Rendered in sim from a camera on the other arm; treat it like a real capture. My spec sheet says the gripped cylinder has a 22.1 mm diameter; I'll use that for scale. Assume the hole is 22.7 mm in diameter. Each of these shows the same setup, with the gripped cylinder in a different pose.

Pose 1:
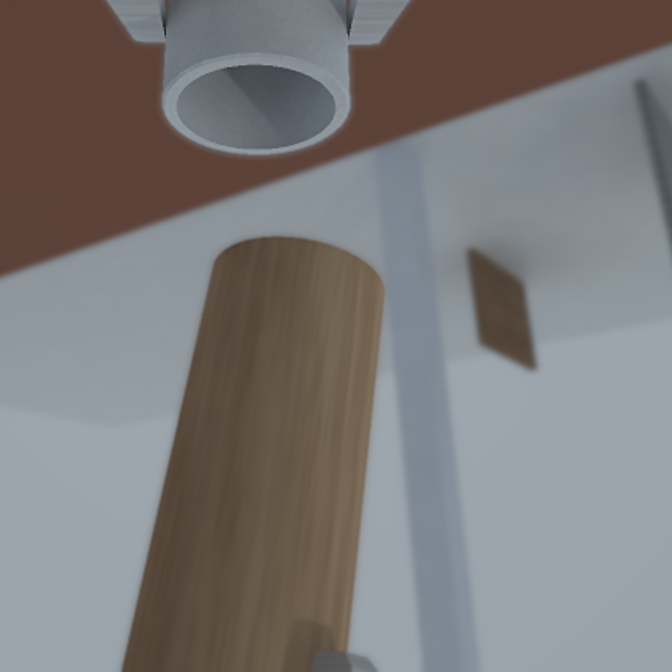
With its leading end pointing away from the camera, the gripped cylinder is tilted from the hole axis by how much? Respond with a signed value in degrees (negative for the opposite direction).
9.0
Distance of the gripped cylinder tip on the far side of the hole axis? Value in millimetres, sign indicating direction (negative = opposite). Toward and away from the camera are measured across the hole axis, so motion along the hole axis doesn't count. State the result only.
-3

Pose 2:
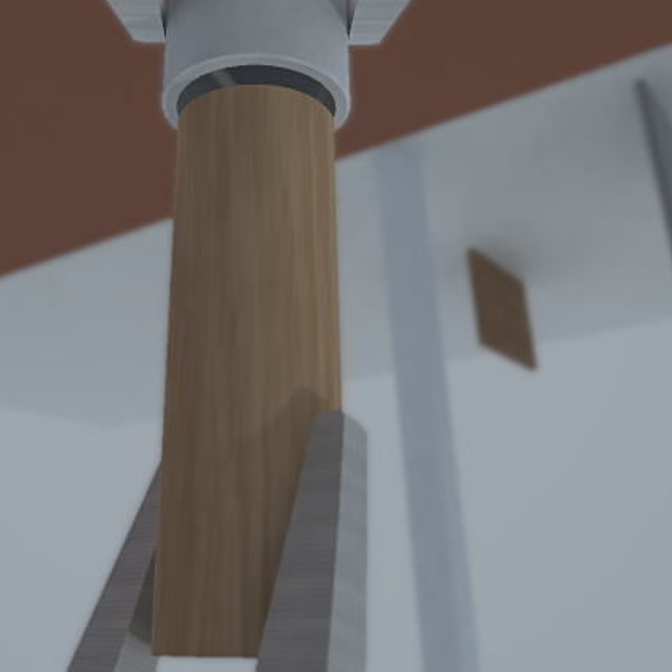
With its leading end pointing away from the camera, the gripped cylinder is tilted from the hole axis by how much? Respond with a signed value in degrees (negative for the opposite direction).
0.0
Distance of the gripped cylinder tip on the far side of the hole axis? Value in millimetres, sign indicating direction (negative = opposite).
0
